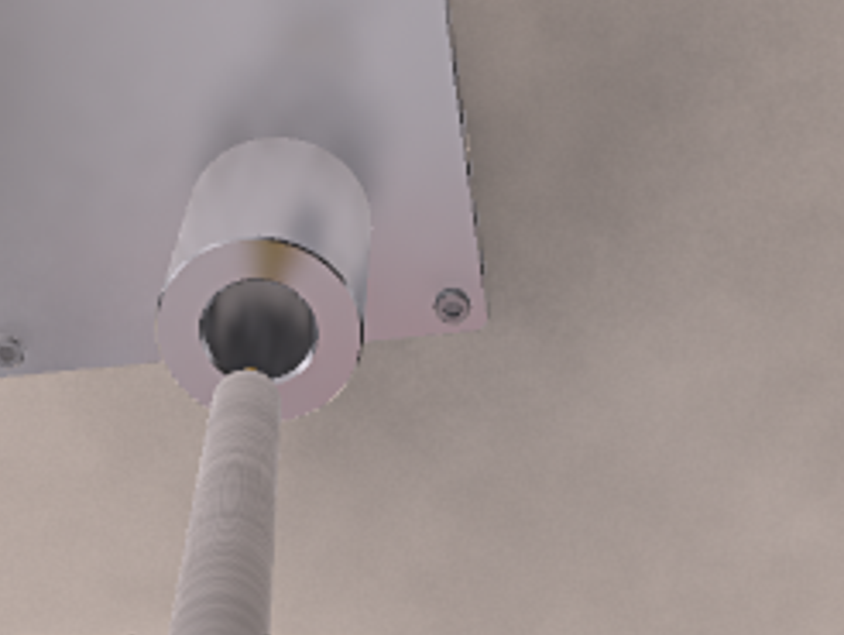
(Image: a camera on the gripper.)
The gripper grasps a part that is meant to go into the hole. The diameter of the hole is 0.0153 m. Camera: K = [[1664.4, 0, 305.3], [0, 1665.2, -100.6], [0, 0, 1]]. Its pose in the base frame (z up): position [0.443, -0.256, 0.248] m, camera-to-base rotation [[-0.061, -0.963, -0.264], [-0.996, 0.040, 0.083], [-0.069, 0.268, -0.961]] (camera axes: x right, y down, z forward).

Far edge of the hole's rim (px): [249, 381]
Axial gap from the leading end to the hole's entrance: 8 mm

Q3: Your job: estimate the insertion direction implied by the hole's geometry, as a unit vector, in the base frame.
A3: [0.00, 0.00, -1.00]

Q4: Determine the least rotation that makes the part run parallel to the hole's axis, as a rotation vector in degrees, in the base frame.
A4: [-5, -15, 0]
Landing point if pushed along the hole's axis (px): [256, 337]
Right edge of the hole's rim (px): [313, 343]
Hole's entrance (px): [258, 332]
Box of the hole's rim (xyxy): [203, 282, 314, 382]
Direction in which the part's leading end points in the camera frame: [0.00, 0.00, 1.00]

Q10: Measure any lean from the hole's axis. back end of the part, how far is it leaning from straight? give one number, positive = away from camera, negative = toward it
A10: -16°
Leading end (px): [250, 369]

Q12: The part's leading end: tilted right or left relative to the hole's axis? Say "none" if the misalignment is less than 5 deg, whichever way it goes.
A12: none

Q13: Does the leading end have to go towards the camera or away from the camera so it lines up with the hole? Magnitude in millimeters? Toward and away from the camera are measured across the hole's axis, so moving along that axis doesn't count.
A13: 1 mm towards
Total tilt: 16 deg
